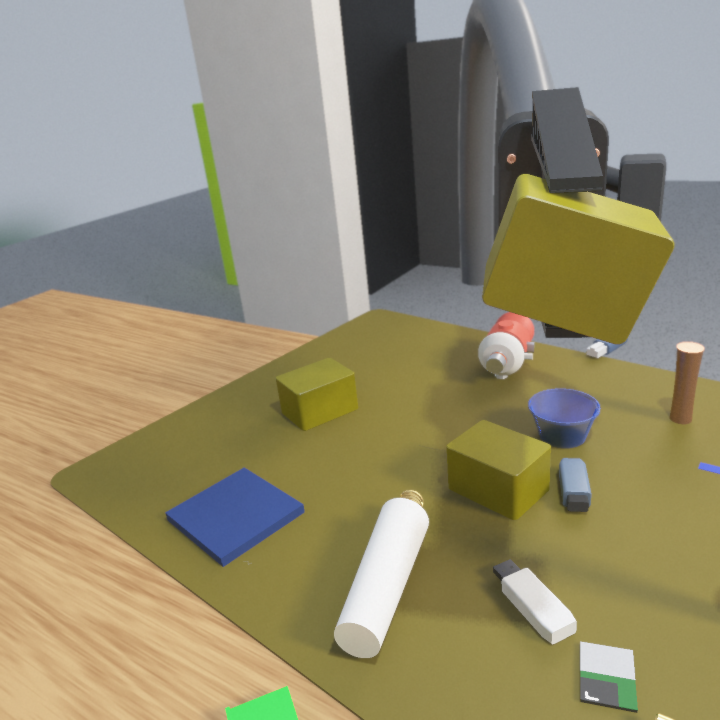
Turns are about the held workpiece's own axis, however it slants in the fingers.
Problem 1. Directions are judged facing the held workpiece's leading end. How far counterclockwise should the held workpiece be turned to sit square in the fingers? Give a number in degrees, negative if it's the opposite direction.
20

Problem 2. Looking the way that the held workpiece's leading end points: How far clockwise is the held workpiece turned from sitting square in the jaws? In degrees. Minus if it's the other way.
-20
